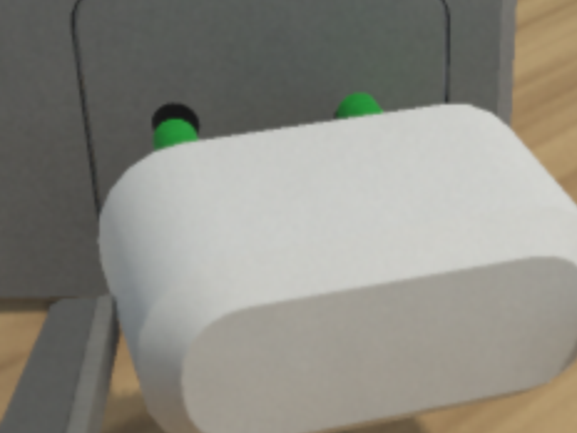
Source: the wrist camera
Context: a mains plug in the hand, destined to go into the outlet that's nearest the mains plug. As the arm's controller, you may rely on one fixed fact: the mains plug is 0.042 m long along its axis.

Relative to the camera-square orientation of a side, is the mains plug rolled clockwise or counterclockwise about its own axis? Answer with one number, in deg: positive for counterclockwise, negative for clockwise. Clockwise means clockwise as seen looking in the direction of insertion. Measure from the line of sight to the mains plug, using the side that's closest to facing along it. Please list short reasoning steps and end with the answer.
Across its tip, its midline runs from (152, 140) to (375, 107)
Square to the camera, that would run from (166, 180) to (365, 66)
So it's rolled about 24° clockwise
=> -24
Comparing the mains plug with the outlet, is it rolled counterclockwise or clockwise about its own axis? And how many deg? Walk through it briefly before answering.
Across its tip, its midline runs from (152, 140) to (375, 107)
Matched to the outlet, that would run from (152, 140) to (375, 107)
So it's rolled about 0°
=> 0 deg
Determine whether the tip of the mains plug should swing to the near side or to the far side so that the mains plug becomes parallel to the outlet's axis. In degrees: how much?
3 deg to the near side
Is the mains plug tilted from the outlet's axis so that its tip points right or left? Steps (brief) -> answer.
Tip at (265, 123)
30 mm back along its center line: (349, 271)
If it were straight, that would be at (251, 284)
The difference has a component of 96.6 px right
At about 11.73 px/mm, that's 96.6 / 11.73 = 8.2 mm
Its tail end leans asin(8.2 / 30) = 16° that way, so its tip points left
=> left
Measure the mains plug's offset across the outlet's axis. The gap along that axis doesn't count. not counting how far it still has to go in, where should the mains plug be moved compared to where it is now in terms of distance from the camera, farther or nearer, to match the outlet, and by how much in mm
farther, 2.3 mm
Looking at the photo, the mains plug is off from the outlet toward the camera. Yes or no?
Yes
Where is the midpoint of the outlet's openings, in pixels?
(266, 123)
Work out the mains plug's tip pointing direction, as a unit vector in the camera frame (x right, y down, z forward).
[-0.30, -0.55, 0.78]
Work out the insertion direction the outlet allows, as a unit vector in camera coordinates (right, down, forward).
[-0.02, -0.58, 0.81]
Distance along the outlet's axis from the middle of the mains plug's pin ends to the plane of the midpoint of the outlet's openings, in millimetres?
4.7 mm
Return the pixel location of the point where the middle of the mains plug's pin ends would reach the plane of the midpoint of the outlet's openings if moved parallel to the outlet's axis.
(267, 103)
